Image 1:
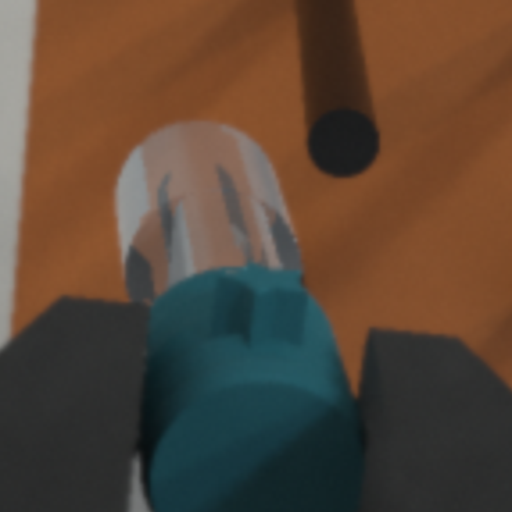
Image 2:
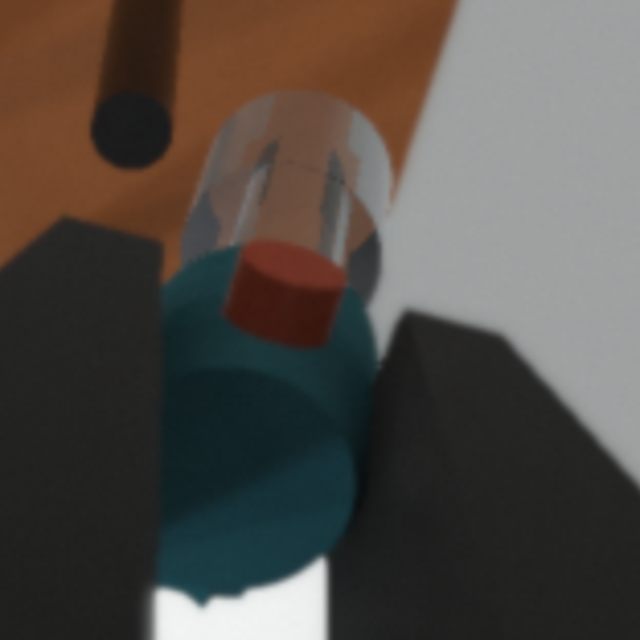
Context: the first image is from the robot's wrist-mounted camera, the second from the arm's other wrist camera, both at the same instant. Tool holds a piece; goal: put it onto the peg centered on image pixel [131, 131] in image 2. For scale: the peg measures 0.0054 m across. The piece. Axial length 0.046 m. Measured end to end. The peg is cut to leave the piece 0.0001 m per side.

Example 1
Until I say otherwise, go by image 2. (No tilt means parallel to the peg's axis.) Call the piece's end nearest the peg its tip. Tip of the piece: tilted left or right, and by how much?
Right by 5°
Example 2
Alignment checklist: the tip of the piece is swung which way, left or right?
right
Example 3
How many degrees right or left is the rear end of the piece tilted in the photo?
5° left.
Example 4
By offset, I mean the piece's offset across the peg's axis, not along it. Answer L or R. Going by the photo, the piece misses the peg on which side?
R
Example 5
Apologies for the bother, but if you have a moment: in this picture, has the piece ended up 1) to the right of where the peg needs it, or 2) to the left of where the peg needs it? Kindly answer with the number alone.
1
